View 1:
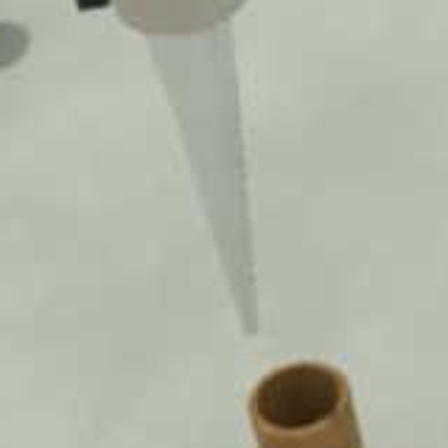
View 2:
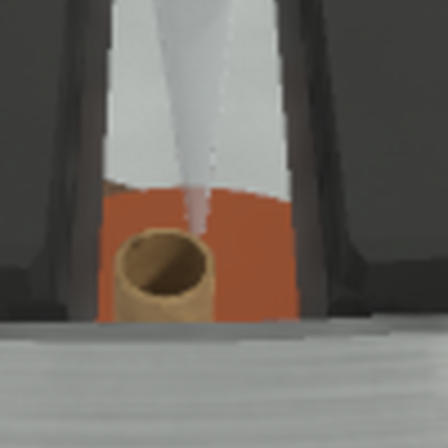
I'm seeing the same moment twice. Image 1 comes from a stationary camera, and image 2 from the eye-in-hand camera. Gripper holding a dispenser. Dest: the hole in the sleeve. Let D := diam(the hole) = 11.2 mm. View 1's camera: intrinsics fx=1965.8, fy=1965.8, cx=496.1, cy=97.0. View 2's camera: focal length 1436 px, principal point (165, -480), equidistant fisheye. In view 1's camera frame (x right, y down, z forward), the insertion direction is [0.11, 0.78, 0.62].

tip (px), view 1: (251, 329)
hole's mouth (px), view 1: (298, 397)
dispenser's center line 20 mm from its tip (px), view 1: (226, 211)
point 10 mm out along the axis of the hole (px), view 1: (285, 343)
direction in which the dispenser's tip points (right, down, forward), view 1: [0.07, 0.79, 0.61]
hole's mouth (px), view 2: (164, 264)
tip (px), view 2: (196, 228)
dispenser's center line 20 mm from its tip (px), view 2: (195, 127)
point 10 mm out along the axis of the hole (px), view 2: (165, 219)
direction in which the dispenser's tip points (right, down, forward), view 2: [0.02, 0.91, 0.40]
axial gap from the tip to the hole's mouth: 11.2 mm
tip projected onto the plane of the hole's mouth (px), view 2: (194, 279)
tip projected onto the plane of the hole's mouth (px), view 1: (266, 389)
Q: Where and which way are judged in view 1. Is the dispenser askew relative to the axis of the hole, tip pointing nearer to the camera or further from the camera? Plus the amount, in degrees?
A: nearer, 0.4°
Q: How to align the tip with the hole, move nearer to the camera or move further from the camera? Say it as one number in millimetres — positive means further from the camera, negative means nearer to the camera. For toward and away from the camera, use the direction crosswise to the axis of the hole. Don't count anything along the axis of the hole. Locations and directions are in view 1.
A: -2.8
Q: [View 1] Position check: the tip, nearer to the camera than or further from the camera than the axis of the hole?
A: further
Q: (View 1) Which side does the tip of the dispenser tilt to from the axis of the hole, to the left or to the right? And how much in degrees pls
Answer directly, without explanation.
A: left, 2.2°
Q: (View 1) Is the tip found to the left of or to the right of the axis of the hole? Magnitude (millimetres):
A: left, 3.8 mm
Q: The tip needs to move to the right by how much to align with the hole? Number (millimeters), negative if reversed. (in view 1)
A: 3.8
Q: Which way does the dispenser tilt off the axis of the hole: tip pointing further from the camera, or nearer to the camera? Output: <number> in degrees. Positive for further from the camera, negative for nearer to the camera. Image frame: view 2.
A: 0.7
